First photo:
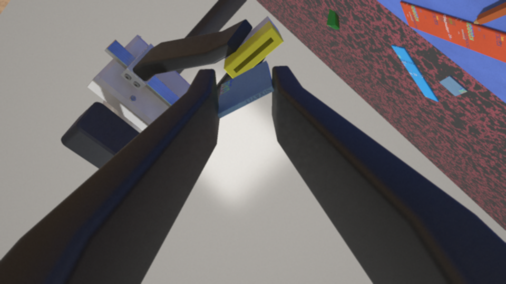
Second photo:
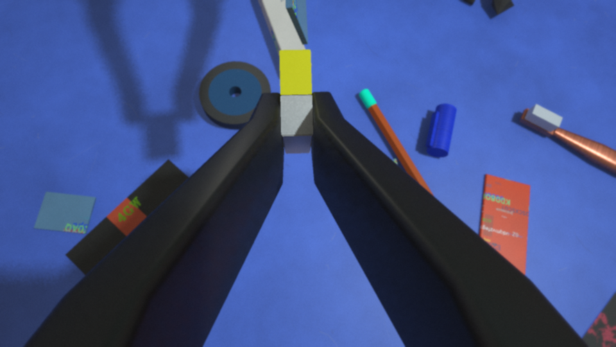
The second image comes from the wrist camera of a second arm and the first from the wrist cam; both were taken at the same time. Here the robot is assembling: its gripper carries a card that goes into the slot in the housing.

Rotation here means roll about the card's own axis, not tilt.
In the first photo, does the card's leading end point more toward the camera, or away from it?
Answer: Away
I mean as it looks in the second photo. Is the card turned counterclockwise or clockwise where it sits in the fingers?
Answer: Clockwise
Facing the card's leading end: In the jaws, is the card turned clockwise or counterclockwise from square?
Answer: Clockwise
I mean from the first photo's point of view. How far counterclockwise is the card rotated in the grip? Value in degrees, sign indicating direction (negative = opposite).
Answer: 27
